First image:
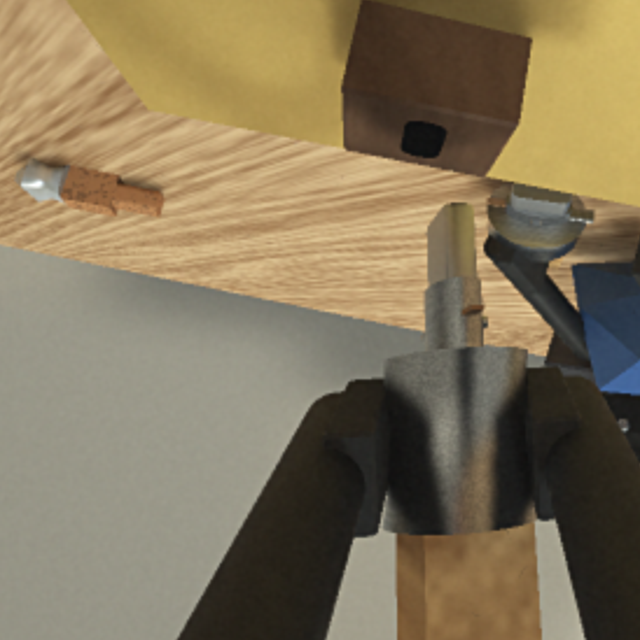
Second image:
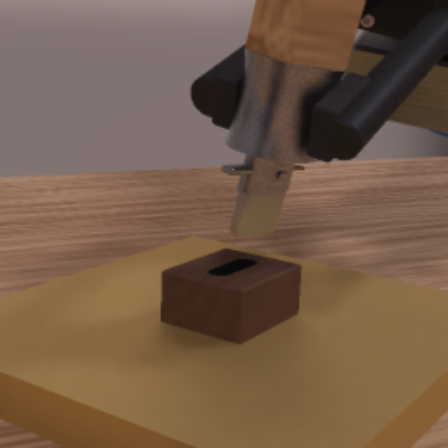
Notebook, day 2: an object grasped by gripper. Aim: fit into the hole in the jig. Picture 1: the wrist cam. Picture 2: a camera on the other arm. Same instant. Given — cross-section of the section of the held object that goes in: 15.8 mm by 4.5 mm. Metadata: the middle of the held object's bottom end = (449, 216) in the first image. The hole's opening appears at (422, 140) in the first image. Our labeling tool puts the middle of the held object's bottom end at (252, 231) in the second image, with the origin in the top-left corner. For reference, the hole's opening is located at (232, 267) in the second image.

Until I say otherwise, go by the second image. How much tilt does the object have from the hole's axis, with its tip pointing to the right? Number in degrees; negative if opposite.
-11

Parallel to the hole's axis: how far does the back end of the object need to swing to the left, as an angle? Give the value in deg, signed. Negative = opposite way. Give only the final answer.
11

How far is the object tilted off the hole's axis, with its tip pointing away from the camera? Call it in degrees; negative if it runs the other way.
3

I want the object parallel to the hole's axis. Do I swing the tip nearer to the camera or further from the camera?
nearer

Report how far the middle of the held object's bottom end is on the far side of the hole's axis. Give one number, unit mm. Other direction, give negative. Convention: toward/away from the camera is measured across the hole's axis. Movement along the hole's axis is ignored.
-4

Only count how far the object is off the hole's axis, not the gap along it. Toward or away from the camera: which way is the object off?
Toward the camera

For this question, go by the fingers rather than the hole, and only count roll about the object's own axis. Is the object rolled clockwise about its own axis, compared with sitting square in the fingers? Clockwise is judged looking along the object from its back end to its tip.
yes

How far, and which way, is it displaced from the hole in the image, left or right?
5 mm right

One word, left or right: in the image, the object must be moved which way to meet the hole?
left
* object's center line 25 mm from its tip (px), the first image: (455, 386)
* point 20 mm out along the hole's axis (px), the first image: (398, 268)
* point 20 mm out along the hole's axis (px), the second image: (235, 190)
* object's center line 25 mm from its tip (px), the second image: (277, 133)
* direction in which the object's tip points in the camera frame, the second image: [-0.23, 0.90, 0.36]
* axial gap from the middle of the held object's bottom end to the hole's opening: 11 mm
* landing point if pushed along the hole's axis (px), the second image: (250, 272)
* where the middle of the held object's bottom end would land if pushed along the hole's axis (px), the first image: (460, 150)

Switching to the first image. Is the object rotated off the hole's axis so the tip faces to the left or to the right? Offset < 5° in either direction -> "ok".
left

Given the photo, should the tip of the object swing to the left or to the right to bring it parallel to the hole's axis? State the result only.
right
